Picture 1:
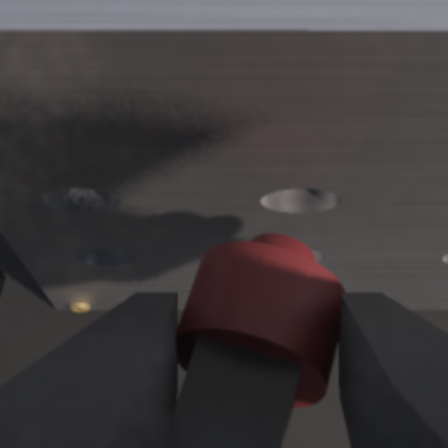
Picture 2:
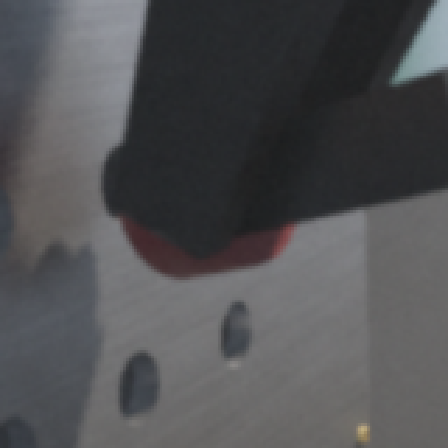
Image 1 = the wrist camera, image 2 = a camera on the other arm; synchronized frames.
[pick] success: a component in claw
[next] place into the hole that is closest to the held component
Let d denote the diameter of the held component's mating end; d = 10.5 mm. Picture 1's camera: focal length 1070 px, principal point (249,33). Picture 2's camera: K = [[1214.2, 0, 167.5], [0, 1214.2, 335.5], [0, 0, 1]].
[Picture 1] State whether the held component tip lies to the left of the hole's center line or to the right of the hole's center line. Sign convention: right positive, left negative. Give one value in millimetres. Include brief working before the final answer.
Tip at (282,252), hole at (300,201)
Gap along the axis ≈ 6.8 mm
Pushed straight in, it lands at (281,208)
Its miss has a component of 19.4 px left
Scale that way ≈ 6.72 px/mm
Offset = 19.4 / 6.72 = 2.9 mm
Answer: -2.9

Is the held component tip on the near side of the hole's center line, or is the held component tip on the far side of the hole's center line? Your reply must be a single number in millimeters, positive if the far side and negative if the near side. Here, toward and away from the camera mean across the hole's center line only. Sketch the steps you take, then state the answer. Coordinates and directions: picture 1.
Picture 1: tip at (282,252), hole at (300,201)
Picture 2: tip at (153,210), hole at (123,183)
Let g be the gap along the axis, d the offset away from picture 1's camera, and s the offset to the right in picture 1
s ≈ -2.9 mm
In picture 1 it looks 7.4 mm out along the axis: 0.95 g + 0.3 d = 7.4
In picture 2 it looks 3.8 mm across the axis (down is positive): 0.98 d - 0.22 s = 3.8
Solving: g = 6.8 mm, d = 3.2 mm
Answer: 3.2

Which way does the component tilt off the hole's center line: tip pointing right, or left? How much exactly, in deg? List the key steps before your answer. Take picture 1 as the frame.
Tip at (282,252)
20 mm back along its center line: (245,378)
If it were straight, that would be at (284,394)
The difference has a component of 37.5 px left
At about 7.27 px/mm, that's 37.5 / 7.27 = 5.2 mm
Its rear end leans asin(5.2 / 20) = 15° that way, so its tip points right
Answer: right, 15 degrees

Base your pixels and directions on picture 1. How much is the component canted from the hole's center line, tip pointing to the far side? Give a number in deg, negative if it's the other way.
16
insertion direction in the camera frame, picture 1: [0.00, -0.90, 0.44]
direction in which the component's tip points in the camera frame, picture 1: [0.27, -0.72, 0.64]
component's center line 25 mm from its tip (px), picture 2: (274,176)
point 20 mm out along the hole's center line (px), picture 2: (241,185)
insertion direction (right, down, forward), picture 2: [-0.85, -0.08, 0.51]
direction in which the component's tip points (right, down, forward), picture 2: [-0.64, 0.09, 0.77]
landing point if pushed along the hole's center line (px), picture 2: (115,208)

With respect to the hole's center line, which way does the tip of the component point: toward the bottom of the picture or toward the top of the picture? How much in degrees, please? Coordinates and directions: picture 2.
down, 11 degrees

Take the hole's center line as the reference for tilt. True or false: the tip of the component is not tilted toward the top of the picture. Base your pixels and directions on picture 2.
True
